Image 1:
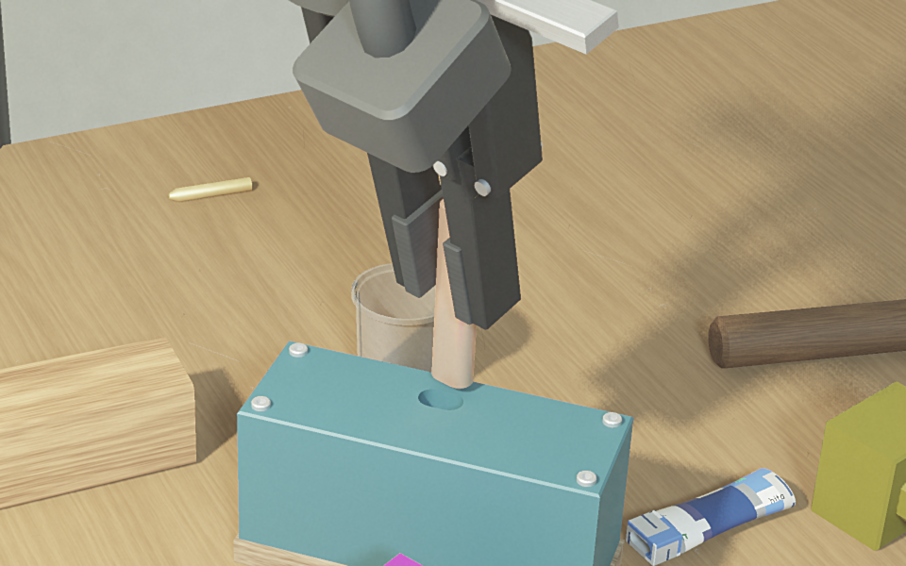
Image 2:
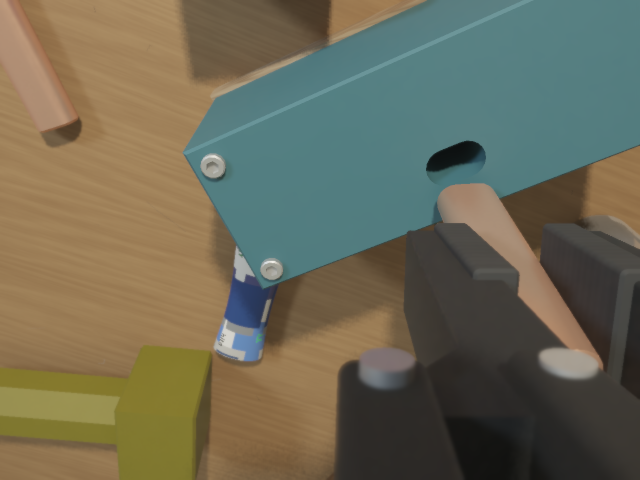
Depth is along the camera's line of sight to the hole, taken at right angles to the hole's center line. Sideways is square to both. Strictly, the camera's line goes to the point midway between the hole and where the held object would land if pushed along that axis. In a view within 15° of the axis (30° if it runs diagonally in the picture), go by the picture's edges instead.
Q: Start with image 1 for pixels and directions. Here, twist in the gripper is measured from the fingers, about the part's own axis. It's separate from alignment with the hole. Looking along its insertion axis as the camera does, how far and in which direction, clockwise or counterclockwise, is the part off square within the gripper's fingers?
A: It's 4° counterclockwise off square in the fingers.
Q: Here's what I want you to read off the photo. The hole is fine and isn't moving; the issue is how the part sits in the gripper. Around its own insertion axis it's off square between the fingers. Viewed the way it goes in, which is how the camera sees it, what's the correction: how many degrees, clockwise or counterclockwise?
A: 4 degrees clockwise
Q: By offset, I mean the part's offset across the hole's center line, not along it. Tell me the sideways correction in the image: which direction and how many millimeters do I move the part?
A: Left, 3.2 mm
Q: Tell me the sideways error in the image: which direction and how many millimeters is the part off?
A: Right, 3.2 mm
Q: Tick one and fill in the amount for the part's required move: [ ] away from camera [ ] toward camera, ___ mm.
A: Toward camera, 8.1 mm
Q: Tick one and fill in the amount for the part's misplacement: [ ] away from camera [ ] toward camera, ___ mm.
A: Away from camera, 8.1 mm
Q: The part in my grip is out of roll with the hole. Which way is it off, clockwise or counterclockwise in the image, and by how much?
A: Clockwise, by 20°.
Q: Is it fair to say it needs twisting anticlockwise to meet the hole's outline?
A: Yes
